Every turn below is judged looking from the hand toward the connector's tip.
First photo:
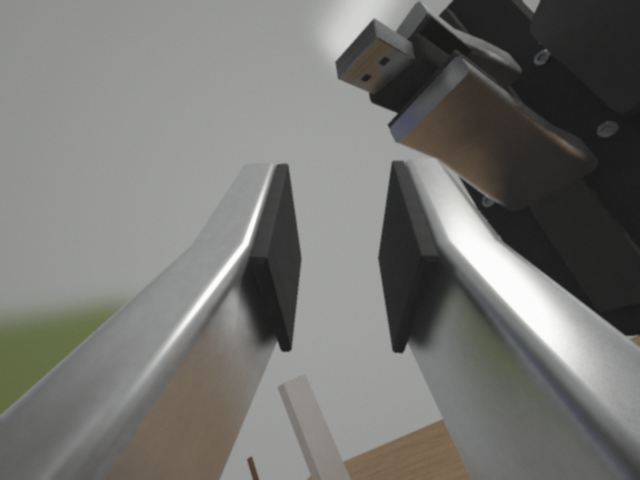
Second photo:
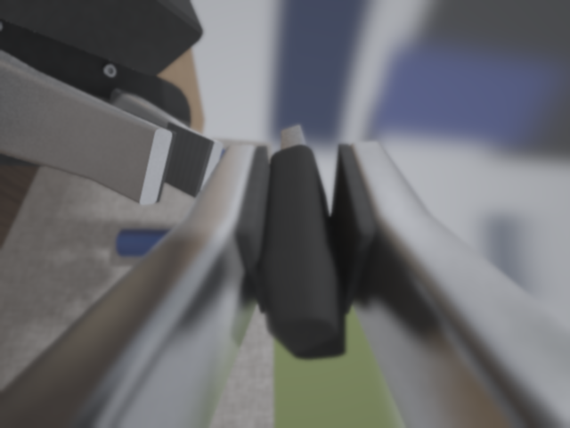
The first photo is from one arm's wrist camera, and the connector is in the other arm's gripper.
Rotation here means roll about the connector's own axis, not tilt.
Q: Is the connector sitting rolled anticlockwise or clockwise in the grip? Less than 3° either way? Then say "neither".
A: Anticlockwise
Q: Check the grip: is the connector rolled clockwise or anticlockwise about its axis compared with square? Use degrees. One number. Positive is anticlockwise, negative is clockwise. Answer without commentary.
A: 16
